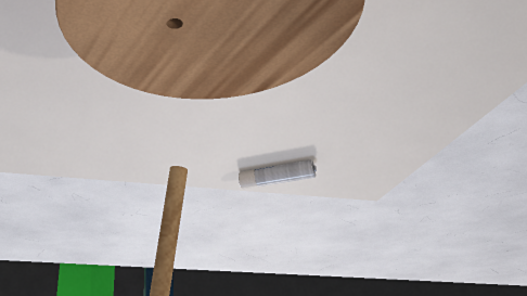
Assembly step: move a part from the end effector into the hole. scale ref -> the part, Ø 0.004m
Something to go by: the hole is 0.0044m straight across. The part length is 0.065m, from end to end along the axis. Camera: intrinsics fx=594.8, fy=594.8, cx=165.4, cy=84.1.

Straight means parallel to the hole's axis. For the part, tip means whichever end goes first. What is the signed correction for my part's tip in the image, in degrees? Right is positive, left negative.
-9°

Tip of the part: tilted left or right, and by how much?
Right by 9°

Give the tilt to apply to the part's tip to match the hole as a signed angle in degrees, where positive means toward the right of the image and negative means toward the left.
-9°

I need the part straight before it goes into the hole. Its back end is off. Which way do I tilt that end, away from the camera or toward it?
Toward the camera.

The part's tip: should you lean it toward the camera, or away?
away

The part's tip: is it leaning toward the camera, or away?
toward

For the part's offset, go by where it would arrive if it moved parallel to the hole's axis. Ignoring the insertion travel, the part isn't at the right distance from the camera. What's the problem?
It's too close to the camera.

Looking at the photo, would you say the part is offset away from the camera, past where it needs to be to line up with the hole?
No

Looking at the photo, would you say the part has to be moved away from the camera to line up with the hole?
Yes

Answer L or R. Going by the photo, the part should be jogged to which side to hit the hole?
L
